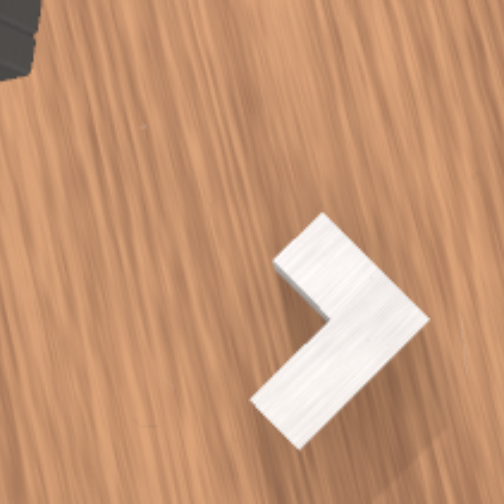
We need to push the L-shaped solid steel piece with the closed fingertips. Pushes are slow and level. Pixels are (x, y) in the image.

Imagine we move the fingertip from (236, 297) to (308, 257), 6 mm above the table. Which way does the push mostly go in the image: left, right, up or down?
right

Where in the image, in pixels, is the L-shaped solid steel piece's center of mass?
(334, 332)

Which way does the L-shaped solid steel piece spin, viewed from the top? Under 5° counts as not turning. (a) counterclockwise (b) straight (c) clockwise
c
